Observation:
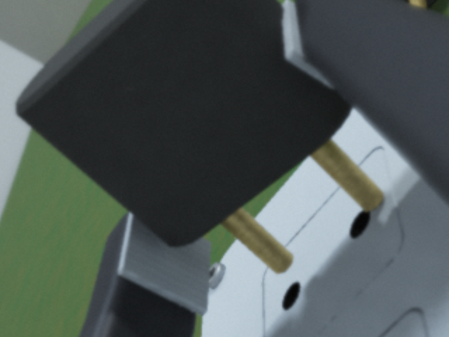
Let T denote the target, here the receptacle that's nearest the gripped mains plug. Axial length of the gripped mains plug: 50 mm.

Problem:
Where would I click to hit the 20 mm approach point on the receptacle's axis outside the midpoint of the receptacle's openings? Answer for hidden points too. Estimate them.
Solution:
[224, 206]

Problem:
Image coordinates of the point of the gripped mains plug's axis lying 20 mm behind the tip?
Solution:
[246, 155]

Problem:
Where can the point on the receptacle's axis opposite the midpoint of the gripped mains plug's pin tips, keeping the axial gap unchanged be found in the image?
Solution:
[311, 253]

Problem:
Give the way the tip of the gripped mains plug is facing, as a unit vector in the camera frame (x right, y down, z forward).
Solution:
[0.67, 0.64, 0.37]

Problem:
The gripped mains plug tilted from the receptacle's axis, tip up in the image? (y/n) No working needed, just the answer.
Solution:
no

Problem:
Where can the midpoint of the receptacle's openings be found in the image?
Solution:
[324, 260]

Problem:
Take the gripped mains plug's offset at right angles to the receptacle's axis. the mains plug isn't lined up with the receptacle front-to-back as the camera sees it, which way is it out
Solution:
forward, toward the camera

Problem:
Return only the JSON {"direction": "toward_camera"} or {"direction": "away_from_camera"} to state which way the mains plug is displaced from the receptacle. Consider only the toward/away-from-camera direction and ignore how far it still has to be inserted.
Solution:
{"direction": "toward_camera"}

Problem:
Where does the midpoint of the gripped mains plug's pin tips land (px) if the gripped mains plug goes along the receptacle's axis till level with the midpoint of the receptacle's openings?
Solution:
[342, 242]

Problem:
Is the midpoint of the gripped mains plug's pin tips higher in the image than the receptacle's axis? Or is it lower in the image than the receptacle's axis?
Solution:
higher

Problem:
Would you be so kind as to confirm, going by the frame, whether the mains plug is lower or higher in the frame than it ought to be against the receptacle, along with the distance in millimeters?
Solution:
Higher, 4.1 mm

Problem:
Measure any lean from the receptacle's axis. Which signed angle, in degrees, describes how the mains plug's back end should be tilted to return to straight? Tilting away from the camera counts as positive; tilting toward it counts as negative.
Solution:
+3.2°

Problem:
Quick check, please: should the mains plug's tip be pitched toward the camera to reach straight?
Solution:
Yes

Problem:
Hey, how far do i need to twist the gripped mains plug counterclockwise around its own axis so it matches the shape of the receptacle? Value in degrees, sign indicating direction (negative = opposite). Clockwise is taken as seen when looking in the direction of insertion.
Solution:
-1.1

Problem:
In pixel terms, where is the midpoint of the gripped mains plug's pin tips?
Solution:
[329, 234]
